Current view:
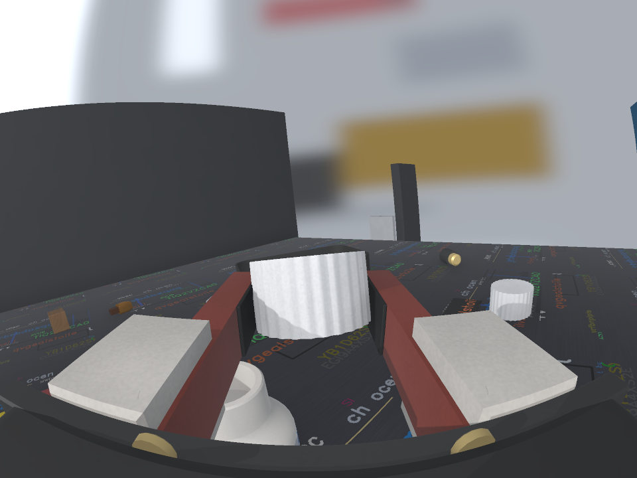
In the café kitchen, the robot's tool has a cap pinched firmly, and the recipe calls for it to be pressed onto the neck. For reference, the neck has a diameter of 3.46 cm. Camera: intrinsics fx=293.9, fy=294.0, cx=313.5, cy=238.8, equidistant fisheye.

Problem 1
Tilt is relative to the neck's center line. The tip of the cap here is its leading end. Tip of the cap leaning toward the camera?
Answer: Yes
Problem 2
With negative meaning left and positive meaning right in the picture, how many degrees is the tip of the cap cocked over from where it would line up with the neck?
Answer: -4°
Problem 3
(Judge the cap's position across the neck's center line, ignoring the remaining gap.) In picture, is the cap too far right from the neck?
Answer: Yes
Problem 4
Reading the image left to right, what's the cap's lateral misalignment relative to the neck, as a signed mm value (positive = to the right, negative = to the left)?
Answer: +38.3 mm
